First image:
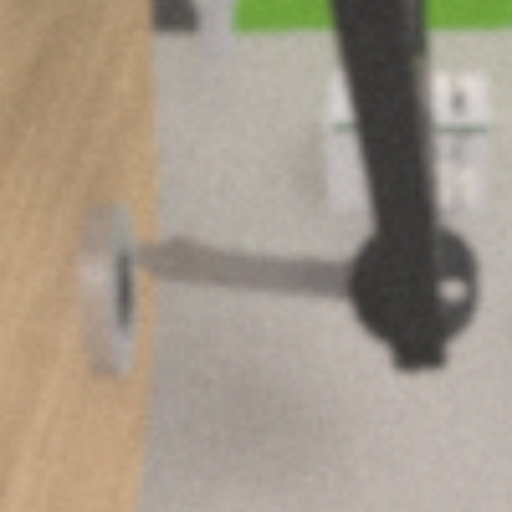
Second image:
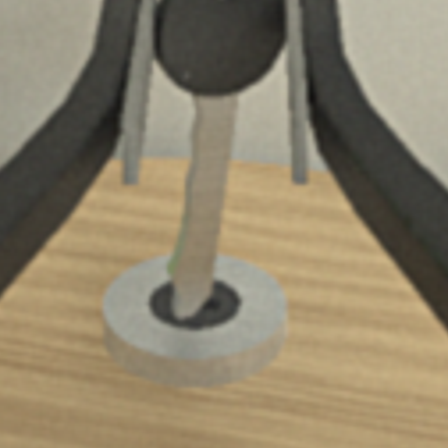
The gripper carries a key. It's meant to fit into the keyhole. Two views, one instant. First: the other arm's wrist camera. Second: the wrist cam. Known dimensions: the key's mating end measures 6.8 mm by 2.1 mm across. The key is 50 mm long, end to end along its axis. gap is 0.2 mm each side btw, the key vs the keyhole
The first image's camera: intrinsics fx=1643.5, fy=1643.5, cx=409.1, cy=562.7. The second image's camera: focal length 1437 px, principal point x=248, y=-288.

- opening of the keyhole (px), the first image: x=124, y=290
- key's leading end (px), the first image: x=136, y=251
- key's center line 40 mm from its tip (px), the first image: x=411, y=284
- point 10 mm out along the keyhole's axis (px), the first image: x=192, y=291
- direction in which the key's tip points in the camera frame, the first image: [-0.99, -0.13, 0.05]
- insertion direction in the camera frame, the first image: [-1.00, -0.02, 0.00]
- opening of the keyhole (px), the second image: x=194, y=302
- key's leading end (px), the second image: x=182, y=312
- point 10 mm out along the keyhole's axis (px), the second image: x=196, y=235
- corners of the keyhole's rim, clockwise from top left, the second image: x=172, y=293, x=222, y=301, x=217, y=311, x=167, y=303
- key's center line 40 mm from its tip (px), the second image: x=221, y=28
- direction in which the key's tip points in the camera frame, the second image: [-0.13, 0.98, 0.14]
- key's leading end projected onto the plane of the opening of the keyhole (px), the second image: x=181, y=328
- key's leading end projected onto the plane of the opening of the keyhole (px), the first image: x=120, y=250
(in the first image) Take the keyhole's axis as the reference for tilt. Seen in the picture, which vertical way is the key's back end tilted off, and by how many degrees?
Down, 6°
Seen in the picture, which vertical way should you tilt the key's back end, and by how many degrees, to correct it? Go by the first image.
Up, 6°
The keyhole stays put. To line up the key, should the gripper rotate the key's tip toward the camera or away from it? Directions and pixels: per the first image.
Rotate the tip 4° toward the camera.
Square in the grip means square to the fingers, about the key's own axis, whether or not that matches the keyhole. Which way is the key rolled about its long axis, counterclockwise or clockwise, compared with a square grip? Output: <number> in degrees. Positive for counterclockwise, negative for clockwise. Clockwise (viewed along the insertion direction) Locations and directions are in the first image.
27
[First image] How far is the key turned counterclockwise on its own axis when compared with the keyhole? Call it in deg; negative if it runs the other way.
41
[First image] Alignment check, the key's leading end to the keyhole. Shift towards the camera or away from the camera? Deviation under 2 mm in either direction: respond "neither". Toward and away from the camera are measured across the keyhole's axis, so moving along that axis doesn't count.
away
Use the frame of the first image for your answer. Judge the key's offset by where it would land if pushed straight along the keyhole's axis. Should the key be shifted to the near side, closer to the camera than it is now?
No
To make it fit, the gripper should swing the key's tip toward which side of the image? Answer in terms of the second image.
Right
